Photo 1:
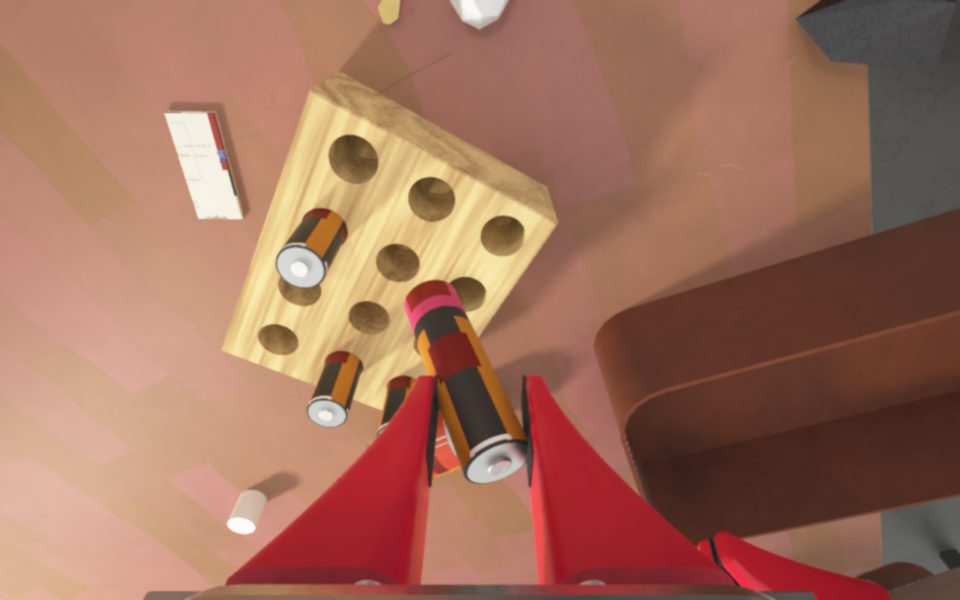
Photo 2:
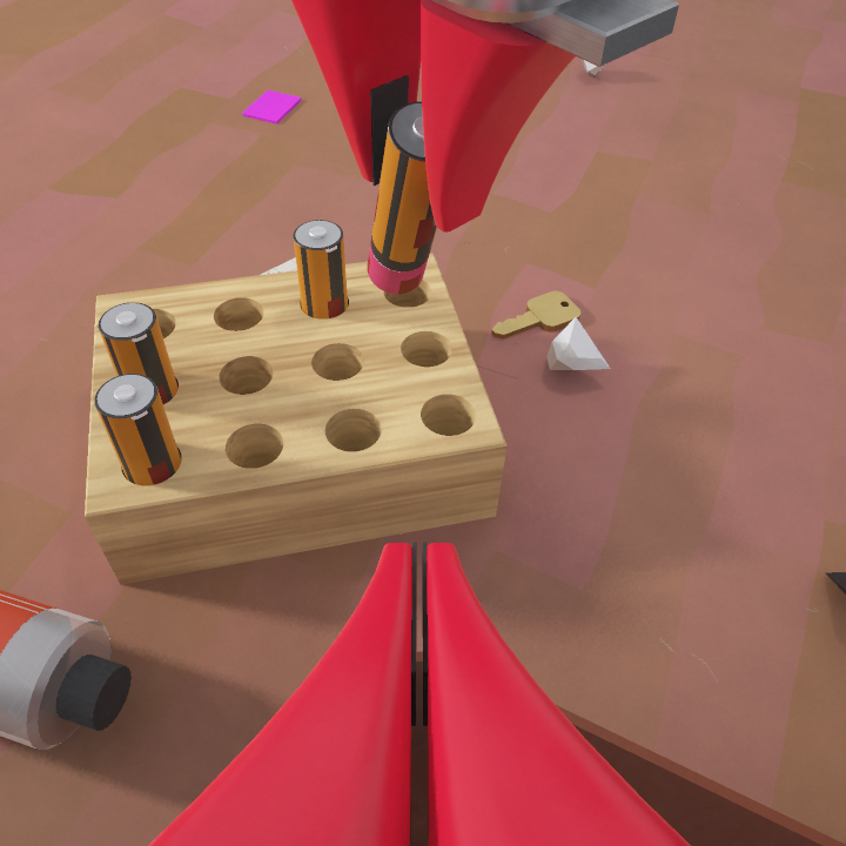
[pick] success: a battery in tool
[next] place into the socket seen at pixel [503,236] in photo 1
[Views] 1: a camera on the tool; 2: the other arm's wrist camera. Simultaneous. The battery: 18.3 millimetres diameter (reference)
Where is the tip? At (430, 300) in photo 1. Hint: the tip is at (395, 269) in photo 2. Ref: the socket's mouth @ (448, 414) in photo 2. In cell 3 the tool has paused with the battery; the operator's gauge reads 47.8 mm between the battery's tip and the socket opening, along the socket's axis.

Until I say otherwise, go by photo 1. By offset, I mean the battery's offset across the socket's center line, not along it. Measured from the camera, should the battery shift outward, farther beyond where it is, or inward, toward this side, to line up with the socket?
Inward
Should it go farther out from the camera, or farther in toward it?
Farther in toward the camera, 2.0 mm.
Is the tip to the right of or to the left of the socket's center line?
Left
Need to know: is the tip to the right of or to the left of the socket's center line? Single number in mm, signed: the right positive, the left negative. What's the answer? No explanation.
-26.8
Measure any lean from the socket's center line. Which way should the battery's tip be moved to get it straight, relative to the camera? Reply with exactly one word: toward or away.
away
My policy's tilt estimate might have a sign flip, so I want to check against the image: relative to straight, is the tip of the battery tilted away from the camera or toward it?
The tip is tilted toward the camera.
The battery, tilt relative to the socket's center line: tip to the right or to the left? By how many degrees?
19.9 degrees left
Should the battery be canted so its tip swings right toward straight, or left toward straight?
Right
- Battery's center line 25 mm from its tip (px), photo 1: (451, 351)
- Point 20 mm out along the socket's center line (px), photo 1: (505, 259)
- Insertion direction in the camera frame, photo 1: [0.00, -0.55, 0.84]
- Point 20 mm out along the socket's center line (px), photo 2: (451, 374)
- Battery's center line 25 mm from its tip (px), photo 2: (405, 224)
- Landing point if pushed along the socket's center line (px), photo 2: (396, 373)
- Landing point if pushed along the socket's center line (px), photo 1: (439, 238)
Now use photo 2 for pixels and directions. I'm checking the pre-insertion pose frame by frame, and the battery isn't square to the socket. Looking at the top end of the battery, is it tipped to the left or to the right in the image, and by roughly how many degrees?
To the right, about 7.5°
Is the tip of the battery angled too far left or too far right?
Too far left
